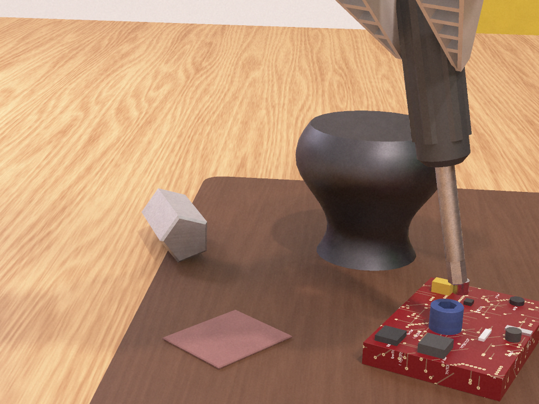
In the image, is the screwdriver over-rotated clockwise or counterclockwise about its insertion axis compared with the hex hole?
clockwise
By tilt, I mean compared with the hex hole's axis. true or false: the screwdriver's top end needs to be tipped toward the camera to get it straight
true
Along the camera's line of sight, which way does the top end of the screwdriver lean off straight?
Away from the camera
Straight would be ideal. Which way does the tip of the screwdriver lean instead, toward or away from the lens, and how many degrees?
Toward the lens, 2°
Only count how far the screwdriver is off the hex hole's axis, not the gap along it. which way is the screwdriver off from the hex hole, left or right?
right
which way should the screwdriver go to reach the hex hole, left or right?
left
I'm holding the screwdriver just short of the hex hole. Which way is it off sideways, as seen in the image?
Right.
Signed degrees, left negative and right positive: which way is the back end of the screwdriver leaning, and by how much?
-11°
